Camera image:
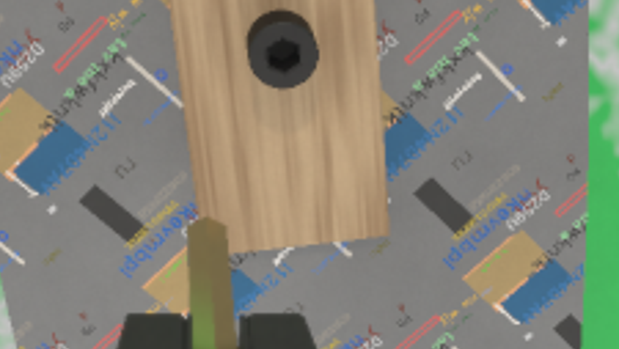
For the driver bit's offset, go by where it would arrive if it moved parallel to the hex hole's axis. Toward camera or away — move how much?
5.3 mm toward the camera.

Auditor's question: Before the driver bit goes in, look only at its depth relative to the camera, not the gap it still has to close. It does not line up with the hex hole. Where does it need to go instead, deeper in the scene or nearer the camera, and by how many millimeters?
Nearer the camera, 5.3 mm

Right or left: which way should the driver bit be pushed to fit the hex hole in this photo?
It should be pushed to the right.

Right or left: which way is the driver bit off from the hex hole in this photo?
It's off to the left.

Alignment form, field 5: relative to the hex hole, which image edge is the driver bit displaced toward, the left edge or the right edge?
Left edge

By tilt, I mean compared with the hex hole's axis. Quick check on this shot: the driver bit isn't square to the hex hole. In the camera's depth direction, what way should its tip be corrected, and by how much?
Away from the camera, 2°

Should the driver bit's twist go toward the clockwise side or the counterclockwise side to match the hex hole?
counterclockwise

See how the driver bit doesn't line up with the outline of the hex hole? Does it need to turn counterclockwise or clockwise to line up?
counterclockwise

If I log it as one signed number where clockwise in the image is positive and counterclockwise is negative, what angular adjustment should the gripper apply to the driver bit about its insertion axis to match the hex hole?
-8°
